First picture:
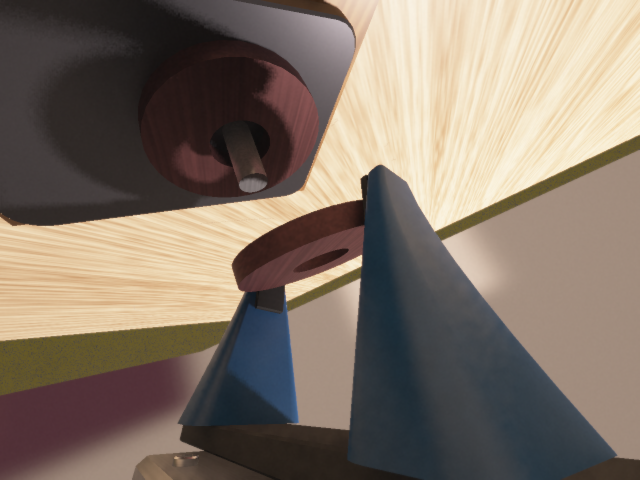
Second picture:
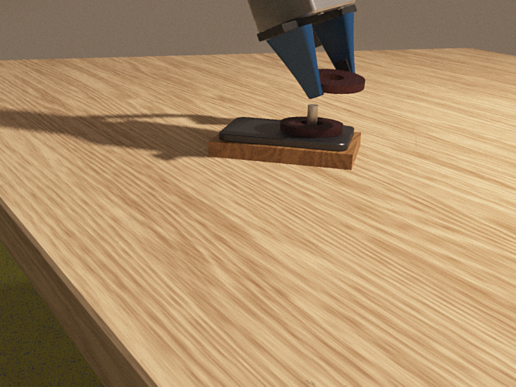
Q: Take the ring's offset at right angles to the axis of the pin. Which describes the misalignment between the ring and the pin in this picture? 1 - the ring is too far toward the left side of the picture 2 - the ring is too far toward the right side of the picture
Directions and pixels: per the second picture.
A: 2
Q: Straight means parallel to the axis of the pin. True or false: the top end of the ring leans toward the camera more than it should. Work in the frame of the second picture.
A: True
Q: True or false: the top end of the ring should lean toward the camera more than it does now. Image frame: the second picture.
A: False
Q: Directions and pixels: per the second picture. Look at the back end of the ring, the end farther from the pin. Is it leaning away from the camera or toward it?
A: Toward it
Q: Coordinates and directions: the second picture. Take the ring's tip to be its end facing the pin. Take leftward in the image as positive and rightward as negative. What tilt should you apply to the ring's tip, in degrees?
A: -2°
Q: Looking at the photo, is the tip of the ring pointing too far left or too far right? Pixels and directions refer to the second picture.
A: It's pointing too far left.
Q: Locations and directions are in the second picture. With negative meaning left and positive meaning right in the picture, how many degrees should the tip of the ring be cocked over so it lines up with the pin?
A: 2°
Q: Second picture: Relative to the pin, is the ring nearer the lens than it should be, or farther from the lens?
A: Nearer
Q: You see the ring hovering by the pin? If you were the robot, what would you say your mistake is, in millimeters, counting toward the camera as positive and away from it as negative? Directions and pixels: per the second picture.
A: +9.9 mm
